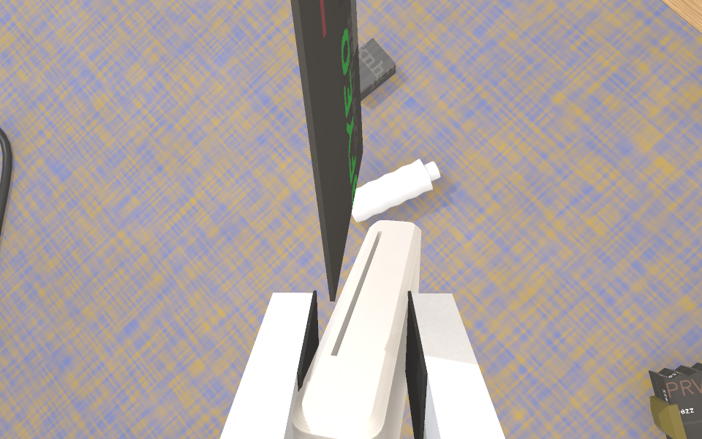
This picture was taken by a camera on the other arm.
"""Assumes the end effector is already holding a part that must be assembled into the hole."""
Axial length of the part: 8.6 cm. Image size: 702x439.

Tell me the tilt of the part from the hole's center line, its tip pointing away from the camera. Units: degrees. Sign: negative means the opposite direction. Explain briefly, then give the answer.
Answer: If it were straight, the part would be seen about 66° from end-on
It's seen about 52° from end-on
Its tail end leans 66 - 52 = 14° toward the camera, so its tip points away from the camera
Final answer: 14
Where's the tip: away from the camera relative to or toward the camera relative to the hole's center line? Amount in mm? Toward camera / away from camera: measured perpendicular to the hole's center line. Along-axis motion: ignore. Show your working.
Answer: Tip at (349,212), hole at (362,280)
Gap along the axis ≈ 18.2 mm
Pushed straight in, it lands at (351,278)
Its miss has a component of 1.5 px away from the camera
Scale that way ≈ 2.21 px/mm
Offset = 1.5 / 2.21 = 0.7 mm
Final answer: away, 0.7 mm
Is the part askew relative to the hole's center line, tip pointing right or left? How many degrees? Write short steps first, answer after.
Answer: Tip at (349,212)
30 mm back along its center line: (340,87)
If it were straight, that would be at (345,77)
The difference has a component of 4.9 px left
At about 5.1 px/mm, that's 4.9 / 5.1 = 1.0 mm
Its tail end leans asin(1.0 / 30) = 2° that way, so its tip points right
Final answer: right, 2°
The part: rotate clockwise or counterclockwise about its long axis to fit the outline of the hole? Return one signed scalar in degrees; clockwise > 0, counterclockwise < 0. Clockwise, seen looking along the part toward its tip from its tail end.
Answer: 6
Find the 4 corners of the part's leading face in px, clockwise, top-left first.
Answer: (359,154), (362,154), (336,296), (331,296)
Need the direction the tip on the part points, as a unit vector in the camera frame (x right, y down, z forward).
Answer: [0.06, 0.78, 0.63]
